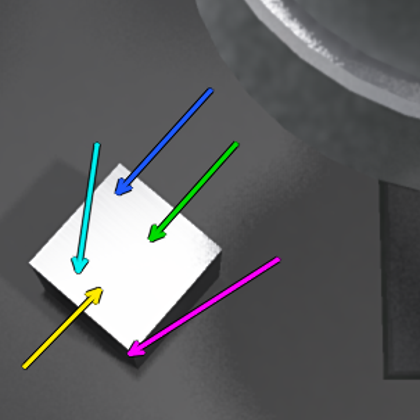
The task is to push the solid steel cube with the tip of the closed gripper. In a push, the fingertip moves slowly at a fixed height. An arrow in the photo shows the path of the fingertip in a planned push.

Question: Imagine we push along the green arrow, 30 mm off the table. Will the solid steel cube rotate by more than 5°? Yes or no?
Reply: No
